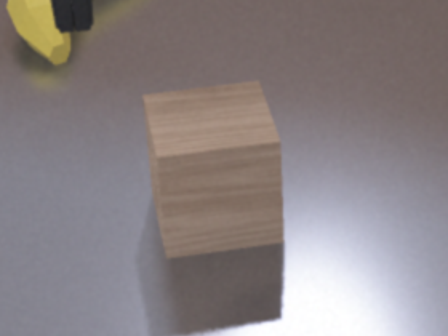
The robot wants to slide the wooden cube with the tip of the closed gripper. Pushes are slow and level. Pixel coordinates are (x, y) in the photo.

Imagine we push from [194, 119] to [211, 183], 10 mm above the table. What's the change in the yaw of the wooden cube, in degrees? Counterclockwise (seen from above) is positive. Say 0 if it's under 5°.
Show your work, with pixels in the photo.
In the photo, it goes mostly down.
The center of mass is at [213, 168]. Projected to the push's height, it's at [215, 196].
The push's line passes through the center of mass.
Pushing down, through the center of mass, slides it with almost no turn.
Answer: 0
